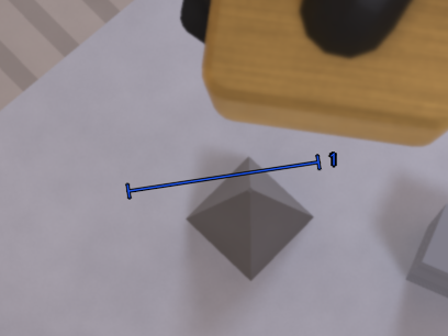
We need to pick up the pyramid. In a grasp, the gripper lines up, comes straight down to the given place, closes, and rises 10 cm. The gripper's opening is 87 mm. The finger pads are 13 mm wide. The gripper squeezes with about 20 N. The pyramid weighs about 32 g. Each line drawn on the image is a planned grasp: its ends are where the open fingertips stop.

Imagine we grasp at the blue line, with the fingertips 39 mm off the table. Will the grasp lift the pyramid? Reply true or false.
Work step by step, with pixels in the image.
Open fingertips: (128, 191) and (318, 162)
Way in: clear.
The fingers overlap it by 5 mm from their tips.
They only catch its edge, so the first finger pushes it aside.
Answer: false
